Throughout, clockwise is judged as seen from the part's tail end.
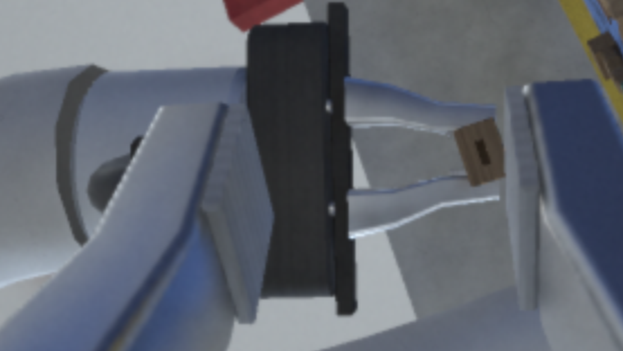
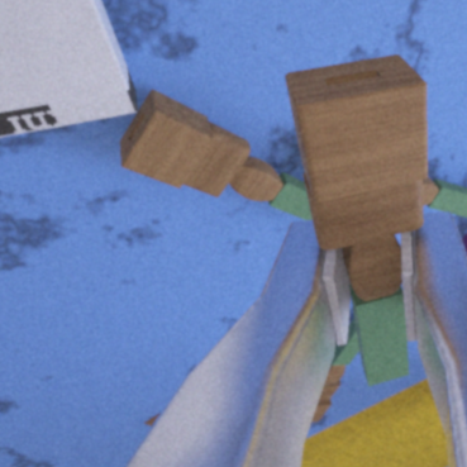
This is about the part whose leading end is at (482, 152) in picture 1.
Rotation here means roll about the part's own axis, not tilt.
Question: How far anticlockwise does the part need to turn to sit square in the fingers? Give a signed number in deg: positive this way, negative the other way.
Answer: 16.6
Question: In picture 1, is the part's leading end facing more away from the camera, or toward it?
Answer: toward
